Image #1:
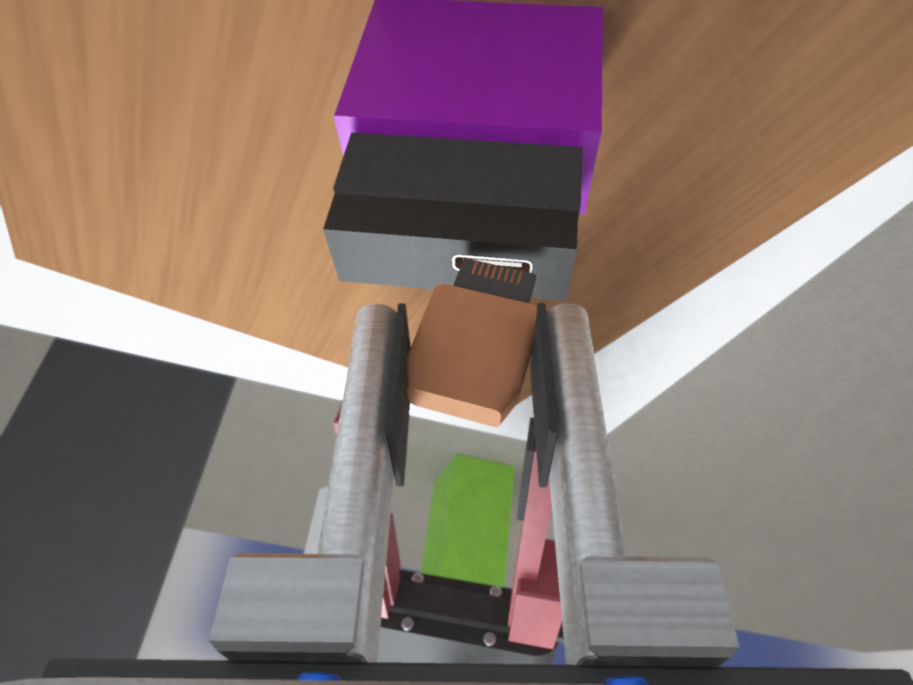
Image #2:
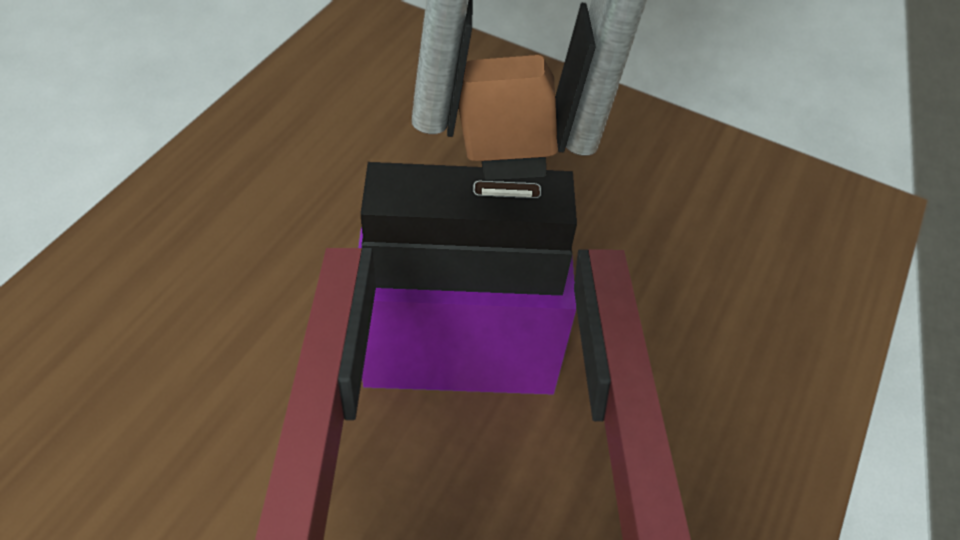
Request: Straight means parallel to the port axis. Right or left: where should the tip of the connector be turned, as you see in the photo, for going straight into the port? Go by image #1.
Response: left
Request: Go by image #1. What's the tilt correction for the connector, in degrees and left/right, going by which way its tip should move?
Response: 9° left
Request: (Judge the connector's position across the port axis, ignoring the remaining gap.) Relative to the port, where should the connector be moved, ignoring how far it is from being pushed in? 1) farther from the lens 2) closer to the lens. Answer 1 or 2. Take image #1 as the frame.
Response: 1
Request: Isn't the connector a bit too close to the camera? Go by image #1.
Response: Yes
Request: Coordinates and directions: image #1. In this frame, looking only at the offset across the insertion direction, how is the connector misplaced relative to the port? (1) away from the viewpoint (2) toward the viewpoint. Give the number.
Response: 2
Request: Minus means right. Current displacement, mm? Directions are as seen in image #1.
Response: -2 mm
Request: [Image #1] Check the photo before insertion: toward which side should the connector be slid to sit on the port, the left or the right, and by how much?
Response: The left, 2 mm
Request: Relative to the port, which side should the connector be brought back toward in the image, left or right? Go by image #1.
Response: Left
